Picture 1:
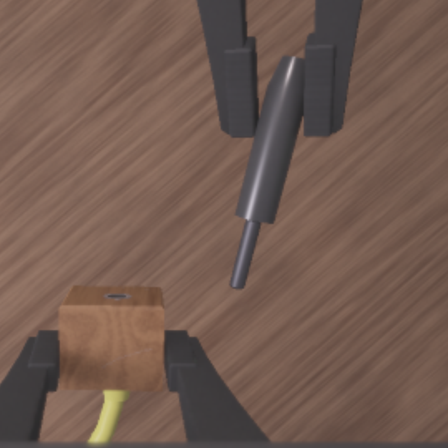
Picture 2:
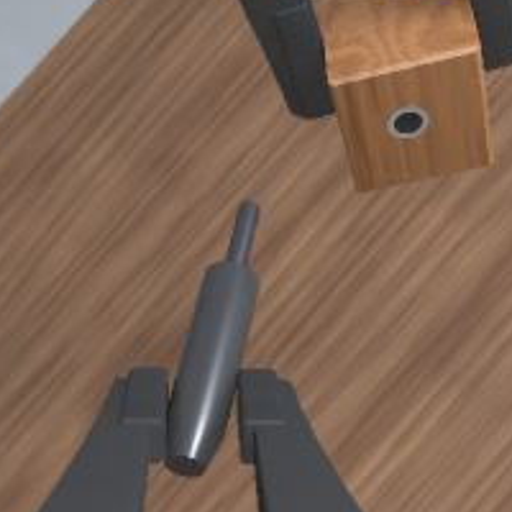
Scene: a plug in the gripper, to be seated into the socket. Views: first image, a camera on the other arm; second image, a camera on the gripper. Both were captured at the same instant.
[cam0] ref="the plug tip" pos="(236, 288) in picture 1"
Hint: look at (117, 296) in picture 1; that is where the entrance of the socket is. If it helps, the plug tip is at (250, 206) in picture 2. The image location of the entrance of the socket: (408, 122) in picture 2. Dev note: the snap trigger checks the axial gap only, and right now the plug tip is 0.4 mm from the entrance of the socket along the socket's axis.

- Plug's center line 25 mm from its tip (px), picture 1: (261, 190)
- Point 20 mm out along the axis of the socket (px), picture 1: (118, 212)
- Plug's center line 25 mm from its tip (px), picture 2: (223, 311)
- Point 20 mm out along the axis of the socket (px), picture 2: (422, 209)
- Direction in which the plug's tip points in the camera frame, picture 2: [0.22, -0.80, 0.56]
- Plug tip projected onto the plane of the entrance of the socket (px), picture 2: (250, 204)
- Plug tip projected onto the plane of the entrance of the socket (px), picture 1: (236, 289)
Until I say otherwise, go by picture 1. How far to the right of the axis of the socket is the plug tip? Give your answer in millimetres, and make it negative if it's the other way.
29
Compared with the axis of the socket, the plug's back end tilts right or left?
Right
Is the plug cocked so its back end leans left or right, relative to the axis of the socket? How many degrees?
11° right
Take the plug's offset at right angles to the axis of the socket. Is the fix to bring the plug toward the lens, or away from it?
Toward the lens, 12 mm.
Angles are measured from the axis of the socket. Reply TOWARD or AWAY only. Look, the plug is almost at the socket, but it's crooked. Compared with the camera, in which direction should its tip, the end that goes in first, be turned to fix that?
TOWARD
